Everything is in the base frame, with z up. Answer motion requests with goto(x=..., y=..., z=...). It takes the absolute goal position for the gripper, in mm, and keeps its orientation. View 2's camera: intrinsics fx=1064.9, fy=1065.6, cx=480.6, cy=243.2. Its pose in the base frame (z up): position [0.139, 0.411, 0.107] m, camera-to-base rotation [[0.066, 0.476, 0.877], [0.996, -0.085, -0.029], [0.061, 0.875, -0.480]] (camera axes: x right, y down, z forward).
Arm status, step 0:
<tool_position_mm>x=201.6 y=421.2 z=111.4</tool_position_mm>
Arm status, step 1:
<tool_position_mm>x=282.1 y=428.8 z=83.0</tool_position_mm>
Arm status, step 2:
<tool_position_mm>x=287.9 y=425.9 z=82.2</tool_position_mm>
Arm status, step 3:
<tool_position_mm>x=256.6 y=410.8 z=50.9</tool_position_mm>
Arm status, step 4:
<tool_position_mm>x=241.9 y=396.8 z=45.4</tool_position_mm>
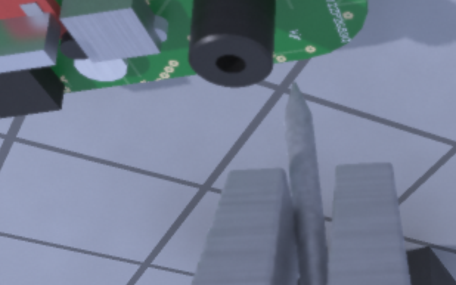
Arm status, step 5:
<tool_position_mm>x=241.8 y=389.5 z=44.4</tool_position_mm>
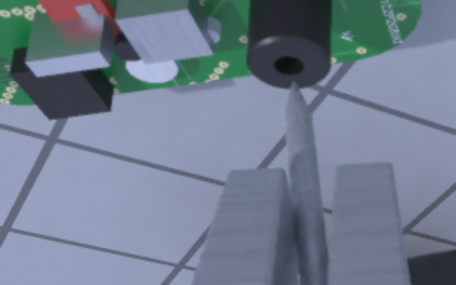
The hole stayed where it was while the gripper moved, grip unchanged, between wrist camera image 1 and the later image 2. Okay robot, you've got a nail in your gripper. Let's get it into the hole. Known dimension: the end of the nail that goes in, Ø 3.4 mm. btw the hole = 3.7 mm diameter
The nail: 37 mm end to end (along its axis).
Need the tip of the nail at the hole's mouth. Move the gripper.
goto(x=242.7, y=388.5, z=40.9)
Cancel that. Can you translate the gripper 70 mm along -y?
goto(x=241.8, y=319.5, z=44.4)
